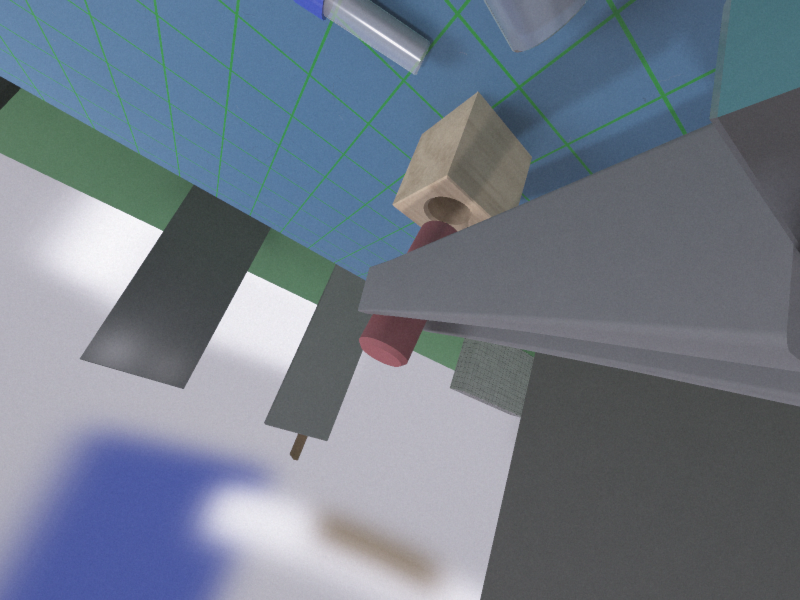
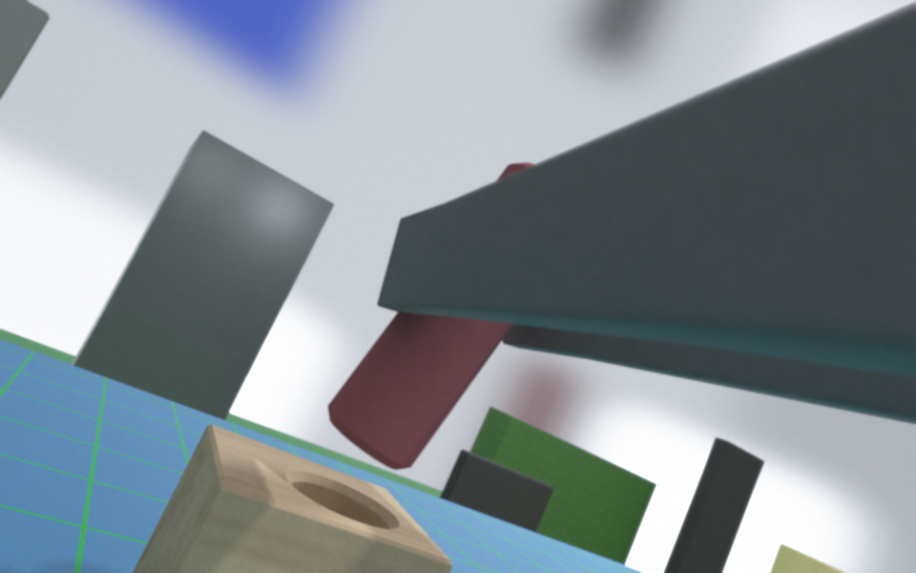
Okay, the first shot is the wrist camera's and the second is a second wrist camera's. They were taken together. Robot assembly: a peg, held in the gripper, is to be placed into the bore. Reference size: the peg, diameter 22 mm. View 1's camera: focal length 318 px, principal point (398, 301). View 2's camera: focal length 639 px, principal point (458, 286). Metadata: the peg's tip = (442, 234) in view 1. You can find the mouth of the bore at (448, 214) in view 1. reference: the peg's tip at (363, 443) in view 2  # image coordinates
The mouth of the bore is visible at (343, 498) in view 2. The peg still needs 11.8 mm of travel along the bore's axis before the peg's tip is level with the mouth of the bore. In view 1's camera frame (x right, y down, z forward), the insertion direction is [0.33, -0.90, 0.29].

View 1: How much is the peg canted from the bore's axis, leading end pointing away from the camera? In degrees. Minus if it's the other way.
10
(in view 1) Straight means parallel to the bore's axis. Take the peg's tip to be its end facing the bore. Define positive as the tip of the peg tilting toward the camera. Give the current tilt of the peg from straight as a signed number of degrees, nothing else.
-10
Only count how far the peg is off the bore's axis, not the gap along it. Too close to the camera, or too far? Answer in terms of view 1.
Too far.
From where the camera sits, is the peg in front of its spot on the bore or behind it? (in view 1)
behind
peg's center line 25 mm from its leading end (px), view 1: (422, 272)
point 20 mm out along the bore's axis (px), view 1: (436, 247)
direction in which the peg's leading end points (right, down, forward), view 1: [0.42, -0.80, 0.44]
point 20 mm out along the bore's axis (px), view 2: (384, 410)
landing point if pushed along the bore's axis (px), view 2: (338, 496)
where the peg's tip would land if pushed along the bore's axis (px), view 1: (449, 215)
